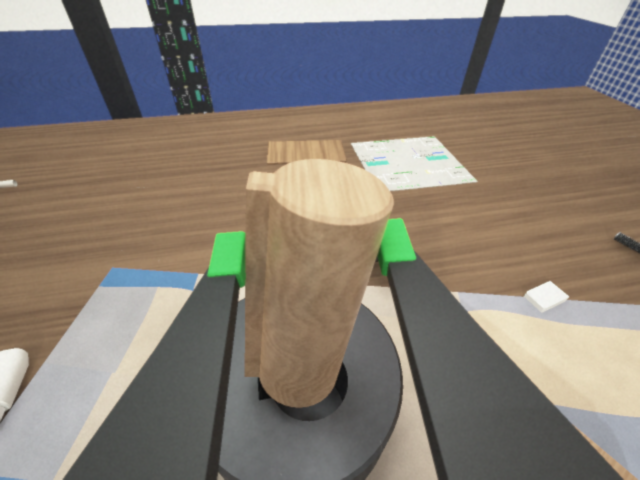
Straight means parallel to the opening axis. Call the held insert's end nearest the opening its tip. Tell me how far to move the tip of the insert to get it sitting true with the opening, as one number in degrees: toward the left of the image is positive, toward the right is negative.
-8°
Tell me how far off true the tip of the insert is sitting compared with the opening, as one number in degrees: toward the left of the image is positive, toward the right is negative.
8°
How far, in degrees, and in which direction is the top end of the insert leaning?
8° to the right
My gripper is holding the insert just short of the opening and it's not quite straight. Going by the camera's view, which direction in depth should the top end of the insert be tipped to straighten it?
Toward the camera
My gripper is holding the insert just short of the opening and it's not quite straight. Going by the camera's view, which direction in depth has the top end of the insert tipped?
Away from the camera
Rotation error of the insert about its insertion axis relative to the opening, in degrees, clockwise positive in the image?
+8
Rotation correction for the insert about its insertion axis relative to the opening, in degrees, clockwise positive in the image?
-8
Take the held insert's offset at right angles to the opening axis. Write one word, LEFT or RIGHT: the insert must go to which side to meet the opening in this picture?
RIGHT
